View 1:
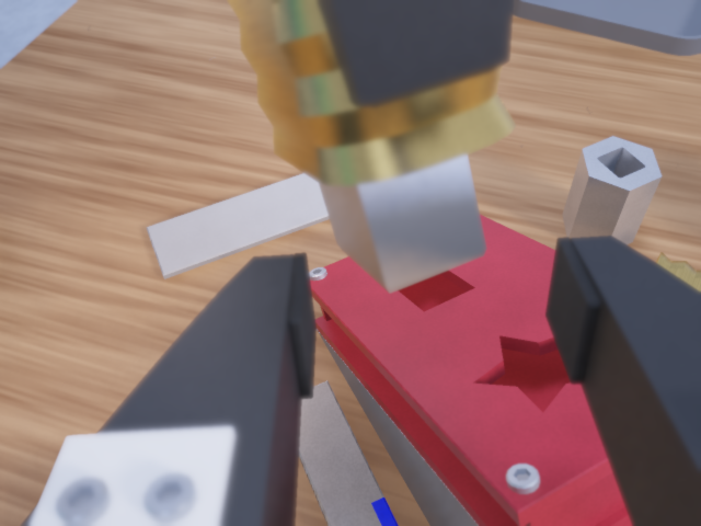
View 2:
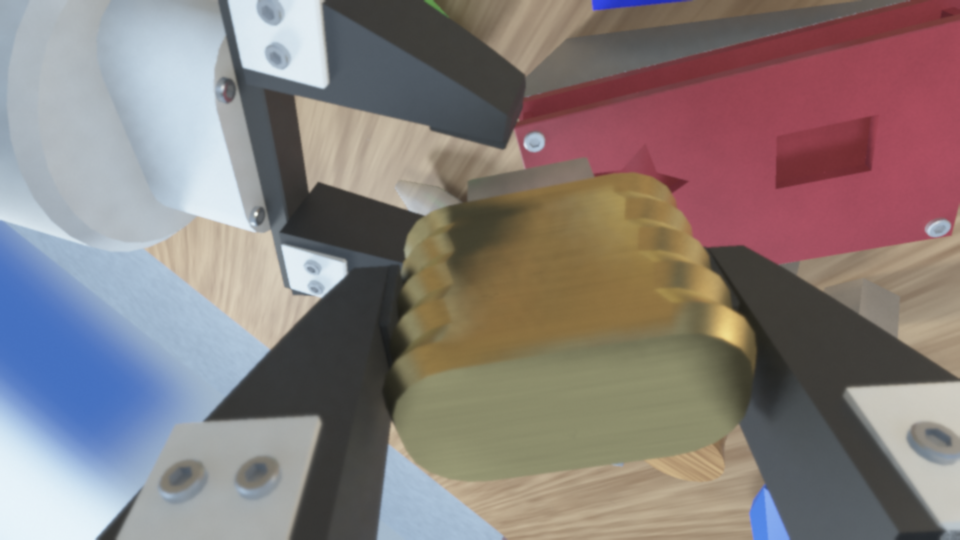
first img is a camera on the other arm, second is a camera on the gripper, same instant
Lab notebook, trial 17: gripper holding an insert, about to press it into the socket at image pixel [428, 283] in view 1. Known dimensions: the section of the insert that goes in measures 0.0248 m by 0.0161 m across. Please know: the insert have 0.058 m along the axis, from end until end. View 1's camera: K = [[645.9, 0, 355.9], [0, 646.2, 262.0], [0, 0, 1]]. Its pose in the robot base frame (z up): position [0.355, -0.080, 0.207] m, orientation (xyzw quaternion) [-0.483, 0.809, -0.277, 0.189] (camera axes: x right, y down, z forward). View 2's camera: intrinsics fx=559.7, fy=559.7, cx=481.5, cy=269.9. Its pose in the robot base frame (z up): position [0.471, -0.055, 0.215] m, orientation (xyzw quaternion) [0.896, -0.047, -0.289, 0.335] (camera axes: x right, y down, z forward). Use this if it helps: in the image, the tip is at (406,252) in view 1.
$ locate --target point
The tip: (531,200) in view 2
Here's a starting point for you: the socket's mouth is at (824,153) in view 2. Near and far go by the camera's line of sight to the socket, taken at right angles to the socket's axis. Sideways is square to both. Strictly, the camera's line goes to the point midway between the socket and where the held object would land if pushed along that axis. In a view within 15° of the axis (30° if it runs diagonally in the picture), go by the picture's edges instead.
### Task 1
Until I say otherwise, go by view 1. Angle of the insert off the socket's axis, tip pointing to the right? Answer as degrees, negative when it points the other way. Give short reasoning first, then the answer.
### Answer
Tip at (406,252)
20 mm back along its center line: (375,132)
If it were straight, that would be at (379,134)
The difference has a component of 3.5 px to the left
At about 6.76 px/mm, that's 3.5 / 6.76 = 0.5 mm
Its rear end leans asin(0.5 / 20) = 1° that way, so its tip points to the right
=> 1
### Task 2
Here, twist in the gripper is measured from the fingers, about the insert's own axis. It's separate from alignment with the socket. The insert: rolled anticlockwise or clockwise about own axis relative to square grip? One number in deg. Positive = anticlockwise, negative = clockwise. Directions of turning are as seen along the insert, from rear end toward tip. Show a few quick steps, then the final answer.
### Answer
Across its tip, its midline runs from (363,269) to (448,236)
Square in the fingers, that would run from (361,267) to (451,238)
So it's rolled about 8° anticlockwise
=> 8
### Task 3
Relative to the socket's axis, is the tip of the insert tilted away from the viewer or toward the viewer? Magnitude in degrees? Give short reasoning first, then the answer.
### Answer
If it were straight, the insert would be seen about 63° from end-on
It's seen about 69° from end-on
Its rear end leans 69 - 63 = 6° away from the viewer, so its tip points toward the viewer
=> Toward, 6 degrees
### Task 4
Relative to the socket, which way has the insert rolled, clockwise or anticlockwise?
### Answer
Clockwise
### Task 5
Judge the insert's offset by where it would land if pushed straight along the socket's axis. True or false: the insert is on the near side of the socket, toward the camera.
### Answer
True
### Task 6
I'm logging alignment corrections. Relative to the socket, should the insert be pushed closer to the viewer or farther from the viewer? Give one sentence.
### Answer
It should be pushed farther from the viewer.
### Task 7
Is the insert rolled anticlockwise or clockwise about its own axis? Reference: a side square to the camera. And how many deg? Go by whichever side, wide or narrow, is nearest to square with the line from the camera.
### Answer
Anticlockwise, 17 degrees
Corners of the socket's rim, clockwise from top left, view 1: (384,279), (431,258), (475,287), (423,311)
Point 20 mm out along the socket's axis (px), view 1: (415,228)
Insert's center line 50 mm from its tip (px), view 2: (563,373)
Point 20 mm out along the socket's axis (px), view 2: (854,186)
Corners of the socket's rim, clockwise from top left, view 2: (776,136), (879,114), (871,170), (775,189)
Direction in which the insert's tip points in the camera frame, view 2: [-0.02, -0.60, 0.80]
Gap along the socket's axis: 57.9 mm
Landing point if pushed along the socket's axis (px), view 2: (532,100)
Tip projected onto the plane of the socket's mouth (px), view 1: (465,503)
